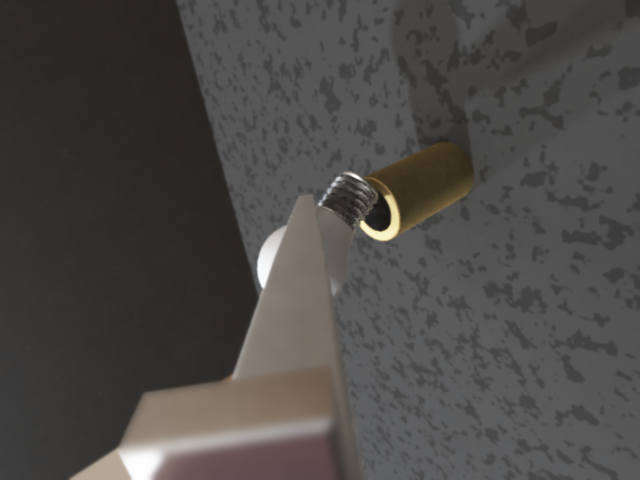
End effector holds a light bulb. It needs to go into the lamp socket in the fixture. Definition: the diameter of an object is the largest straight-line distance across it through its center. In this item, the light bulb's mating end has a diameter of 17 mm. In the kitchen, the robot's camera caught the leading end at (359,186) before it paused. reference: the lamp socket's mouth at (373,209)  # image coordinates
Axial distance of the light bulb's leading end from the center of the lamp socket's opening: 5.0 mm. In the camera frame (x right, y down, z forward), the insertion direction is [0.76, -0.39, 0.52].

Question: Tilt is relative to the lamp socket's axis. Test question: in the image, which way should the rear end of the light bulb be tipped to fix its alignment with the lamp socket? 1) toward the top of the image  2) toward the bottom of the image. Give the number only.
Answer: 1
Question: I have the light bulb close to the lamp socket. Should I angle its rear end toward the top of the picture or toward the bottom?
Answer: Top
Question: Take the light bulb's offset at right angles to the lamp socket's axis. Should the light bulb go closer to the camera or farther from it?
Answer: Farther
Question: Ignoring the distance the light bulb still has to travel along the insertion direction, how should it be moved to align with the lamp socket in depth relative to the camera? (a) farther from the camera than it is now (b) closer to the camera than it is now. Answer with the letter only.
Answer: a
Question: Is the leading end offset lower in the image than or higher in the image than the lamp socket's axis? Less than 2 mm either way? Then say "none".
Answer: Higher
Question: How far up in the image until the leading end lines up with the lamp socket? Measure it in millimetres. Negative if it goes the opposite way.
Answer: -10.1
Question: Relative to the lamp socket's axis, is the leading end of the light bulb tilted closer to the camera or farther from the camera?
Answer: Closer
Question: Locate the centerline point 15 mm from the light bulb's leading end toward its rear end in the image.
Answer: (336,218)
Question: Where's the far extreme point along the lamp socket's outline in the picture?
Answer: (360,215)
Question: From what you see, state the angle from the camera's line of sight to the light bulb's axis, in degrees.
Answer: 66.2
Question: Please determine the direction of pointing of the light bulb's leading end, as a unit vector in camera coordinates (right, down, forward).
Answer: [0.56, -0.79, 0.26]
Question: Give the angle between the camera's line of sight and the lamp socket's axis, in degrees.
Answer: 50.6
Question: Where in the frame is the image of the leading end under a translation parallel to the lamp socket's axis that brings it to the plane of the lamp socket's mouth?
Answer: (368,181)
